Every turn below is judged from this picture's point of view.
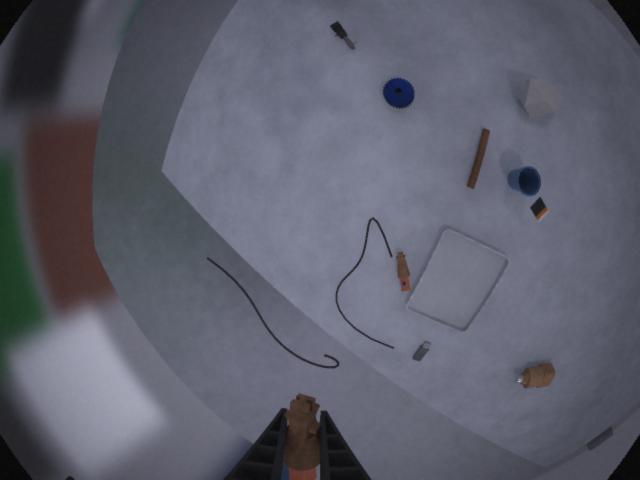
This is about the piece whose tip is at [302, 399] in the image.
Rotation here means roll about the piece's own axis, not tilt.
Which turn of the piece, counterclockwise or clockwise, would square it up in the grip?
Counterclockwise
